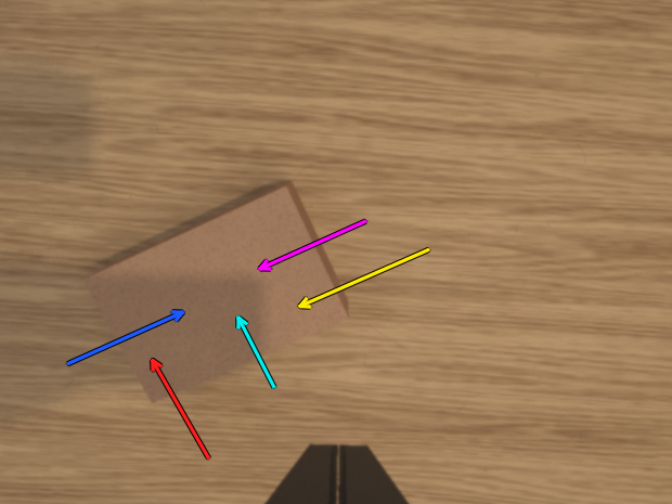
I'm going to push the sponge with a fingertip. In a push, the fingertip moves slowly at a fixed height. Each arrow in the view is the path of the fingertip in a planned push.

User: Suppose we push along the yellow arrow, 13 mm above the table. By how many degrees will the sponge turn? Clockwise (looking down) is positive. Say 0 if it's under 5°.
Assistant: 13
